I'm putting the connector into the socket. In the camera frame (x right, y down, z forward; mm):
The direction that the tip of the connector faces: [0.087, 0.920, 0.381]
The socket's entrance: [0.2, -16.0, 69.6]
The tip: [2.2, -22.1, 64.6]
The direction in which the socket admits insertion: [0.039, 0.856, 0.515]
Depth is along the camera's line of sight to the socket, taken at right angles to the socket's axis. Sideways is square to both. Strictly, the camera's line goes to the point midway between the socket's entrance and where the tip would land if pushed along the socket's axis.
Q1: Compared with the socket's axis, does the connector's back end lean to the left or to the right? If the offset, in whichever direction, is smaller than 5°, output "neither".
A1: neither
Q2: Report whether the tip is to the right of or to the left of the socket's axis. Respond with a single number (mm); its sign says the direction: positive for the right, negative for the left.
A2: 2
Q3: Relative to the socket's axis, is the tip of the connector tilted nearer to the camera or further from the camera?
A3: Nearer
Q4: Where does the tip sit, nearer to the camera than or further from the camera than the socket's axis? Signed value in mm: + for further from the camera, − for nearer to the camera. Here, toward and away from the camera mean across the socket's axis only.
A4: -1
